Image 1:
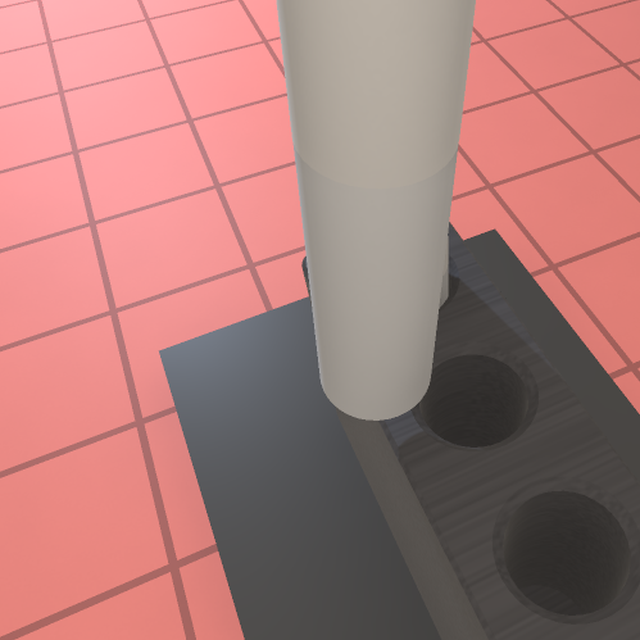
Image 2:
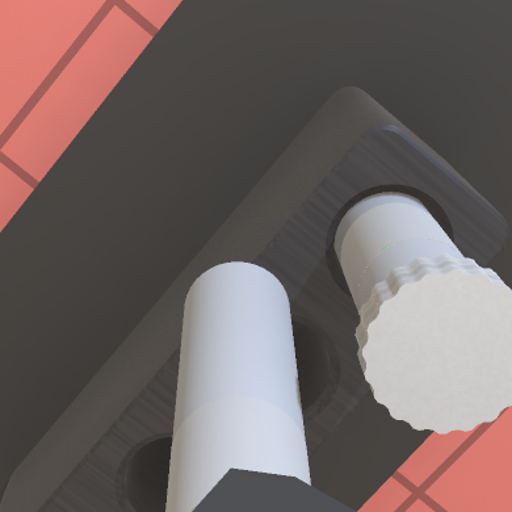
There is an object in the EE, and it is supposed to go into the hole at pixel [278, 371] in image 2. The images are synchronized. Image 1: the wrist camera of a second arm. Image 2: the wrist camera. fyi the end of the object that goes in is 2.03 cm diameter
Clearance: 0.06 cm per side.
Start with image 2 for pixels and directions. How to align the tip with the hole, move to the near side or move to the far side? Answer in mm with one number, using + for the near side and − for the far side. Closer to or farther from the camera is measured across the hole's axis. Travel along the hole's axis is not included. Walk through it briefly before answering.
Image 2: tip at [236, 309], hole at [278, 371]
Image 1: tip at [375, 373], hole at [473, 393]
Let g be the gap along the axis, d the offset away from image 2's camera, and s the offset to the right in image 2
s ≈ -6.9 mm
In image 2 it looks -13.0 mm out along the axis: 0.35 g + 0.94 d + 0.04 s = -13.0
In image 1 it looks 2.9 mm out along the axis: 0.54 g - 0.22 d + 0.81 s = 2.9
Solving: g = 8.9 mm, d = -16.8 mm
So: -16.8
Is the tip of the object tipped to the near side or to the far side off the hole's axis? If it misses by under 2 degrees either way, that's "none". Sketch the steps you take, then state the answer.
If it were straight, the object would be seen about 17° from end-on
It's seen about 23° from end-on
Its rear end leans 23 - 17 = 6° to the far side, so its tip points to the near side
So: near side
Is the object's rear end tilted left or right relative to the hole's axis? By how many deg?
left, 1 degree
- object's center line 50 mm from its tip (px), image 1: [376, 171]
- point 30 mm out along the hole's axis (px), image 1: [477, 292]
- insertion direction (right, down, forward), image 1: [0.01, 0.64, 0.77]
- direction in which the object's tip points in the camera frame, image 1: [-0.07, 0.60, 0.80]
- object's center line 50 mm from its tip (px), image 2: [238, 435]
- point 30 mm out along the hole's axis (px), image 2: [286, 428]
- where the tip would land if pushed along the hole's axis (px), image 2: [236, 295]
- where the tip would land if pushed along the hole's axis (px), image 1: [379, 400]
